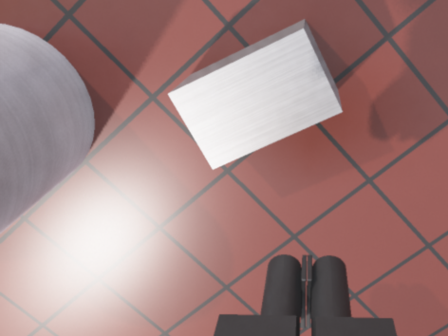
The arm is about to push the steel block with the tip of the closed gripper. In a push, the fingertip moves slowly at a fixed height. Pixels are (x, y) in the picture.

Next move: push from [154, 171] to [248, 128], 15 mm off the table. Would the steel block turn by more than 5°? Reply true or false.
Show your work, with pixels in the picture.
In the picture, it goes mostly right.
The center of mass is at [260, 91].
The push's line passes below the center of mass.
Pushing right, below the center of mass, turns it counterclockwise.
Answer: true
